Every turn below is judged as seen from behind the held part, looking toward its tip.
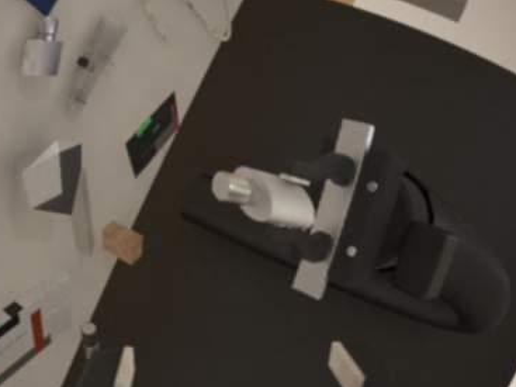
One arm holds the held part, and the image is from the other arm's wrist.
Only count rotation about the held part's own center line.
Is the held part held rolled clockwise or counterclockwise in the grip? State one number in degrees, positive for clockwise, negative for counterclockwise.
-20
